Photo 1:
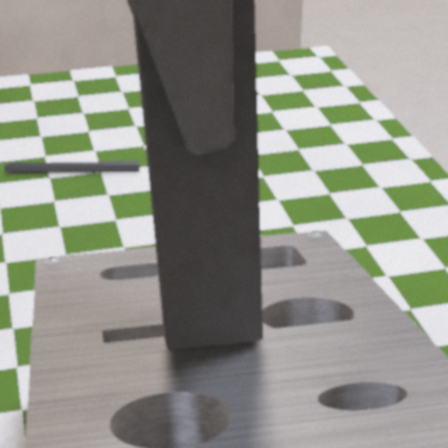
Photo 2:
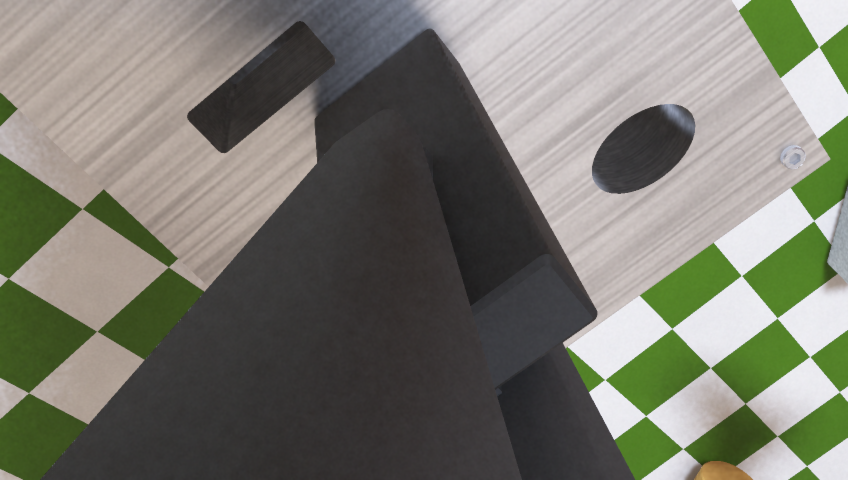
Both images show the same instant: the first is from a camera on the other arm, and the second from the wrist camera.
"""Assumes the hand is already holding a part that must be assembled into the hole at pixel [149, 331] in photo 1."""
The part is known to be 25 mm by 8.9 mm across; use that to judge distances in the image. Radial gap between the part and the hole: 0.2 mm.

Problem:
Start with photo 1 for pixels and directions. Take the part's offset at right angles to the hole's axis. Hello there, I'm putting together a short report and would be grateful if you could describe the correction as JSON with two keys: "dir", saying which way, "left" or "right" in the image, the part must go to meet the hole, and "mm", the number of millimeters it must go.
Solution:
{"dir": "left", "mm": 16.8}
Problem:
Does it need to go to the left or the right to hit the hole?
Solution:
left
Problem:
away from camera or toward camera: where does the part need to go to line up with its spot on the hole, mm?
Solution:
away from camera, 12.1 mm
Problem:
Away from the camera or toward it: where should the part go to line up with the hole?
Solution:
Away from it
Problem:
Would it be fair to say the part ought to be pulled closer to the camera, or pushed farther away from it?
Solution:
pushed
